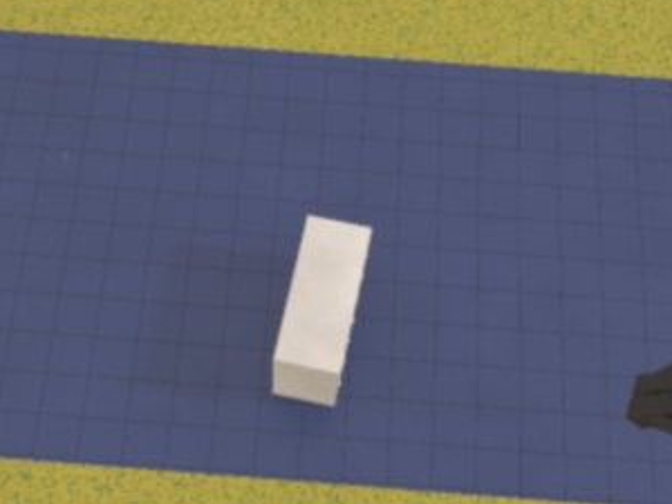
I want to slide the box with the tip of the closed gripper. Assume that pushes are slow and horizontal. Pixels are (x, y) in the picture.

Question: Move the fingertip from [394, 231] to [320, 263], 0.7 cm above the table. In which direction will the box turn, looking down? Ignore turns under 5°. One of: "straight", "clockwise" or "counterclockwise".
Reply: counterclockwise

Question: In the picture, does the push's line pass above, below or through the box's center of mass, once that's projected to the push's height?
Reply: Above it
